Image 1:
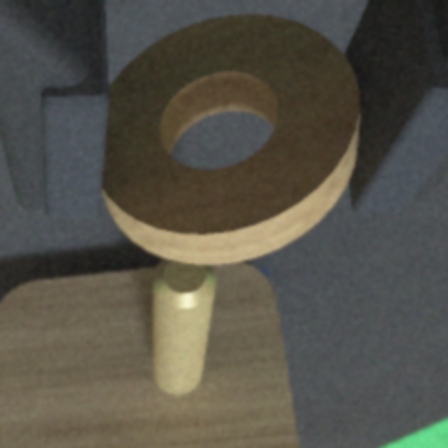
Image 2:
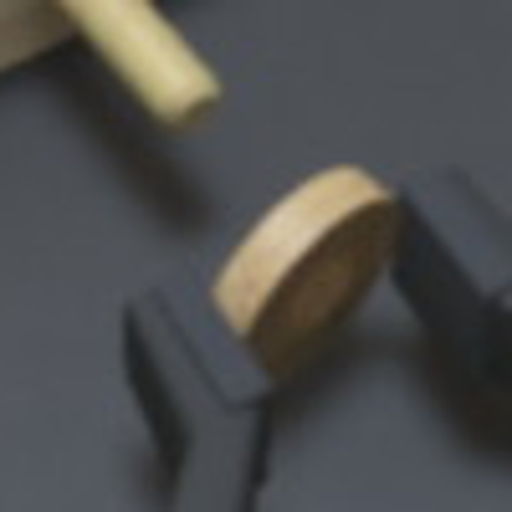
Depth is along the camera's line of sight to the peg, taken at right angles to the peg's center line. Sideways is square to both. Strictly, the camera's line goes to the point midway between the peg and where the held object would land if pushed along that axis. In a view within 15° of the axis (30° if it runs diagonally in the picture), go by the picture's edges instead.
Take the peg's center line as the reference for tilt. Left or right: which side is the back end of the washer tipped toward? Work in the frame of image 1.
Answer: Left
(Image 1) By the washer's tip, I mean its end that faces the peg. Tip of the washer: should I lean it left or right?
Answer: Left.
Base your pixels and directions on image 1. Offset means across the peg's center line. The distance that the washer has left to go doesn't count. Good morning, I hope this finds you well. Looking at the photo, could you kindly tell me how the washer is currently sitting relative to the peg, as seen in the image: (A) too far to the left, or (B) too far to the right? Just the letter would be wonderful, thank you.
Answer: B
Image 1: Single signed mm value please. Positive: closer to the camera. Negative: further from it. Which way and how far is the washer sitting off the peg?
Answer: -2.0
